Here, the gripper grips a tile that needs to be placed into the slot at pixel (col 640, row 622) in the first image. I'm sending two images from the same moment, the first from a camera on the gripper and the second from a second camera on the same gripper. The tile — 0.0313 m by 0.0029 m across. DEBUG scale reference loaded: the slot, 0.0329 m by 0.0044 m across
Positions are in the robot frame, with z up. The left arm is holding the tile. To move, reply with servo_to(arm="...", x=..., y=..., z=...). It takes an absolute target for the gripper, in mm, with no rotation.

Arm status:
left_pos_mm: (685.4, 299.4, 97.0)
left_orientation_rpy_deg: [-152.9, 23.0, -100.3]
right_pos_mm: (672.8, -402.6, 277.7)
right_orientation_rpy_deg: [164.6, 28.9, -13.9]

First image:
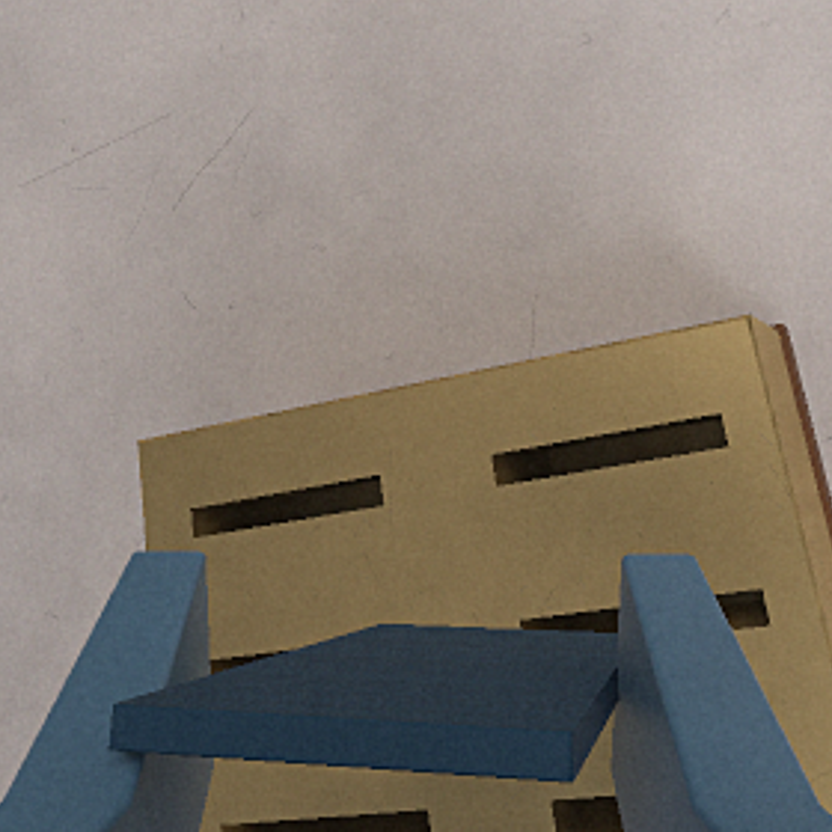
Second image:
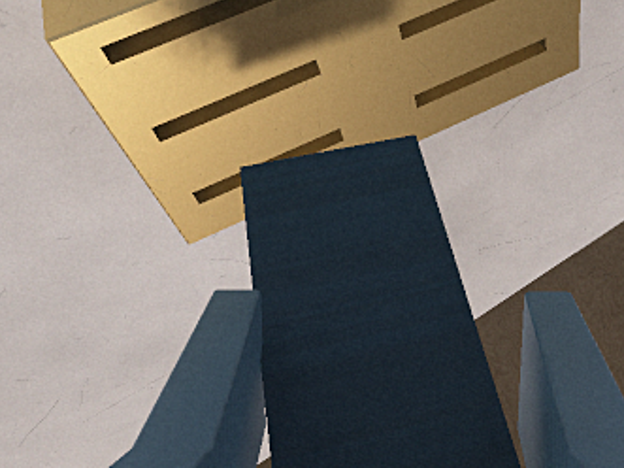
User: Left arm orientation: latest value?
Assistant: [-152.9, 23.0, -100.3]
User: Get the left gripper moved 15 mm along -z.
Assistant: servo_to(arm="left", x=685.4, y=299.4, z=82.0)
